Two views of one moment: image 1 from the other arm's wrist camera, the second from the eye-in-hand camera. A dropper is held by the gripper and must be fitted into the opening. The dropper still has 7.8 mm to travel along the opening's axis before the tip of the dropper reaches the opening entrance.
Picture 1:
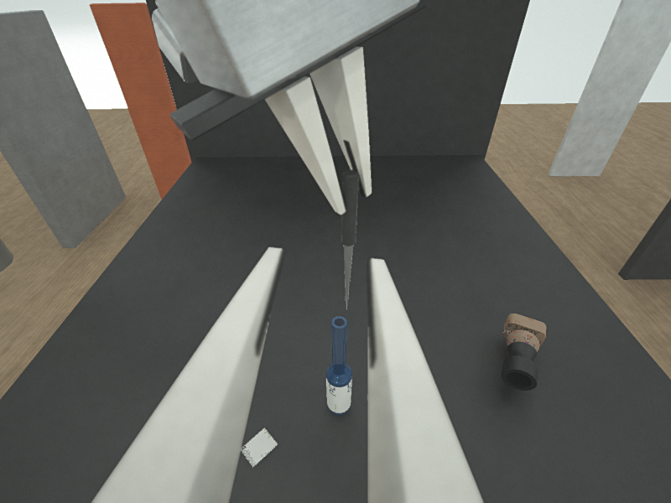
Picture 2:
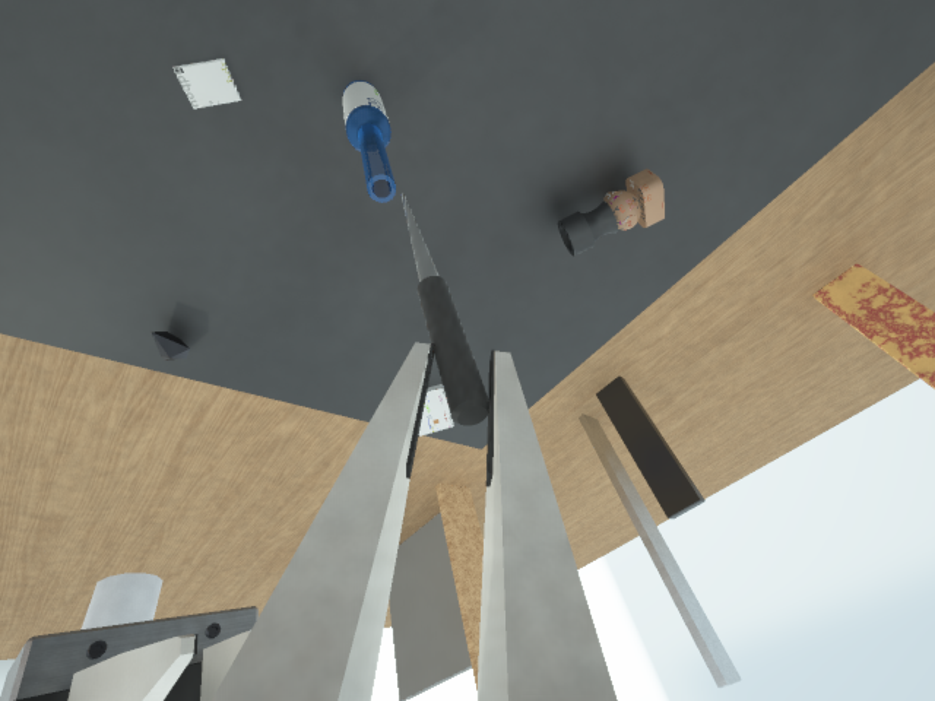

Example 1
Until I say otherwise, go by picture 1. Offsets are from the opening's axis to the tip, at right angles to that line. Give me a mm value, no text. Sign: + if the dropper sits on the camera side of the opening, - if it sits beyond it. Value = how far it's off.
-4.8
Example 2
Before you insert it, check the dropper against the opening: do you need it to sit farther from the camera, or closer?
Closer
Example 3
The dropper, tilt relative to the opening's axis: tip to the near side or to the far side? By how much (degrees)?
0 degrees
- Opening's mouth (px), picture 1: [339, 322]
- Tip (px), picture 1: [346, 309]
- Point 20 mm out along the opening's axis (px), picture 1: [339, 301]
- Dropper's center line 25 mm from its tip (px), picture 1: [347, 281]
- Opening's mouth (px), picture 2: [381, 188]
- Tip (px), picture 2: [402, 194]
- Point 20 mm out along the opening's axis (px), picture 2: [387, 215]
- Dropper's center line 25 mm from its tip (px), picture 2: [414, 230]
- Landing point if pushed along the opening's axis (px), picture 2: [400, 185]
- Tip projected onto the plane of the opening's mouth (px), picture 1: [346, 316]
